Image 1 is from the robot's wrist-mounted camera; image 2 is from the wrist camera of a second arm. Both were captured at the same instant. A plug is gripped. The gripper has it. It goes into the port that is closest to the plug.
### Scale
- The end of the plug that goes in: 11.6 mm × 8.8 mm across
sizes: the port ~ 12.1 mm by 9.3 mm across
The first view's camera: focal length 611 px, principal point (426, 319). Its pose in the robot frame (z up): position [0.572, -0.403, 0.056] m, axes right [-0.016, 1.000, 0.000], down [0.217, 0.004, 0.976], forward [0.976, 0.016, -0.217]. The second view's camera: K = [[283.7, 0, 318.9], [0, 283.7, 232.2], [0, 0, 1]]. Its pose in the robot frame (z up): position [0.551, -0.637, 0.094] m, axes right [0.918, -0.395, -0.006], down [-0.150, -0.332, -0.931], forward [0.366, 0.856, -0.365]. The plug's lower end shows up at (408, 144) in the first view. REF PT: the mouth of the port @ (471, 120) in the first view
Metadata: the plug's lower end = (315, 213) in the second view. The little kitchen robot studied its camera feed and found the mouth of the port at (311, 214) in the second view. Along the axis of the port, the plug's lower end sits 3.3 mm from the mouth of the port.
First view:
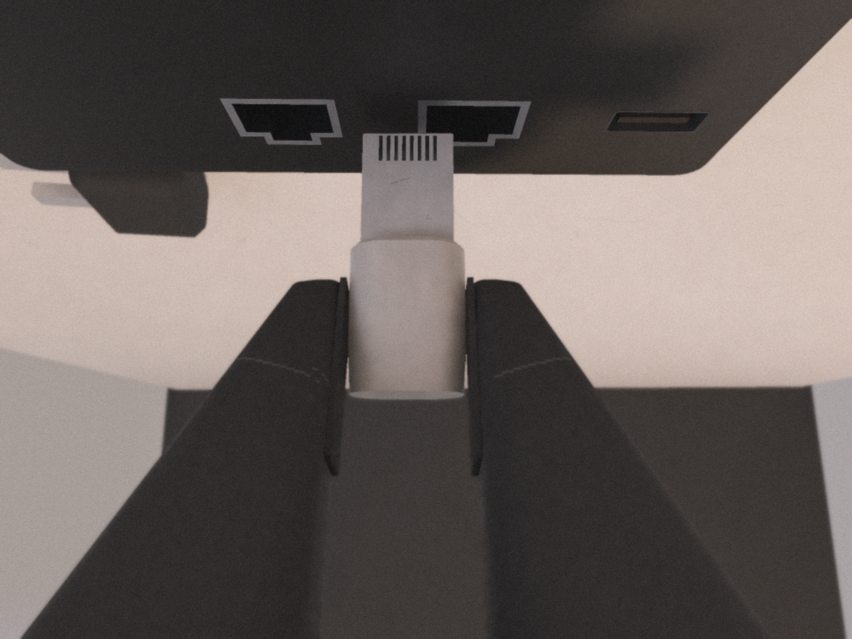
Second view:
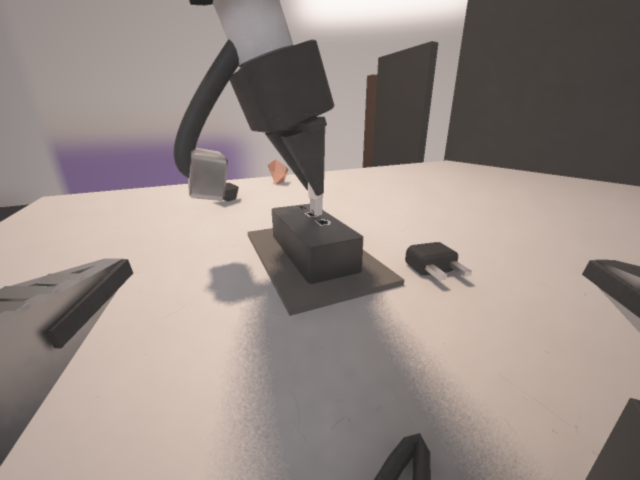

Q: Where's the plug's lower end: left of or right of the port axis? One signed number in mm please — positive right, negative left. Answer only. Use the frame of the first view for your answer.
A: -8.5

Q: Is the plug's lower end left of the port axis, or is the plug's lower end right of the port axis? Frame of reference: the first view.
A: Left

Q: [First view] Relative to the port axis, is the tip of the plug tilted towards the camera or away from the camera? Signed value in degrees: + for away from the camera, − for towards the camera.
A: 0
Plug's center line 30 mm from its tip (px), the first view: (407, 366)
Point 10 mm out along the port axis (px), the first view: (472, 189)
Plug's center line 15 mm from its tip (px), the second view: (315, 197)
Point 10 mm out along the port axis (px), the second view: (311, 204)
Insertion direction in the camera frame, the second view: [0.01, 0.93, 0.36]
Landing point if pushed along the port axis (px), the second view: (315, 216)
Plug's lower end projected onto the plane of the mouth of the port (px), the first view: (408, 122)

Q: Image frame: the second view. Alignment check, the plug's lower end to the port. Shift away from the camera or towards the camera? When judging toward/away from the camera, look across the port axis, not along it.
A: Away

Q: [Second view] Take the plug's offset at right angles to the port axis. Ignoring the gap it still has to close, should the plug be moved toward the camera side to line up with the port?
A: No
